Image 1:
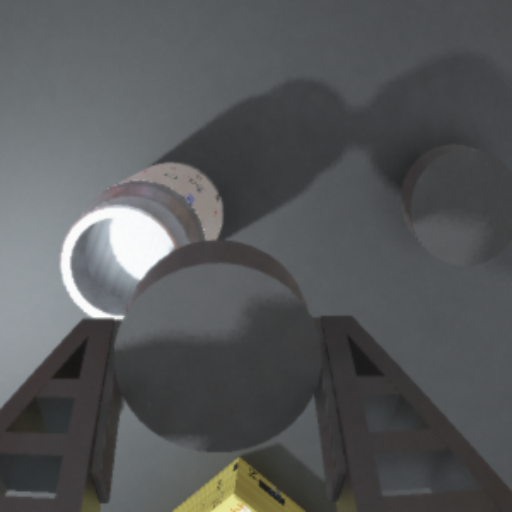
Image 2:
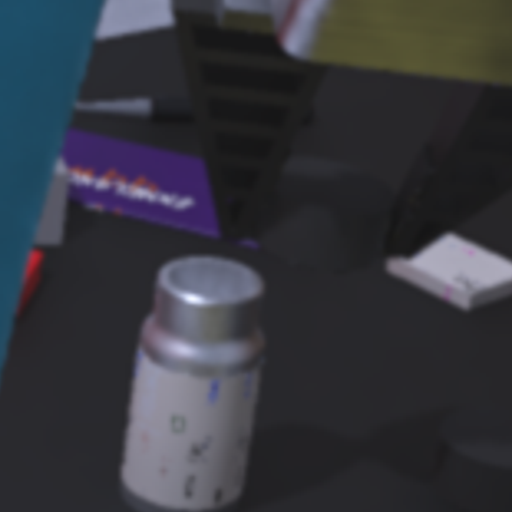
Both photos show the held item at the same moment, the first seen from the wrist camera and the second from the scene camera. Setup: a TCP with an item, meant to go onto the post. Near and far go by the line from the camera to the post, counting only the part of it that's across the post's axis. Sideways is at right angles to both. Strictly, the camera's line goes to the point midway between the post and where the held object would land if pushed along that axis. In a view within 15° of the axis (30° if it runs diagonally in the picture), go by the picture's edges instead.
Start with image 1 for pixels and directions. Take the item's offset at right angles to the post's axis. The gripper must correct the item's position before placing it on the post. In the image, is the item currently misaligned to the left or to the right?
To the right

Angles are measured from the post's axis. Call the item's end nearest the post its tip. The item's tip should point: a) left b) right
b
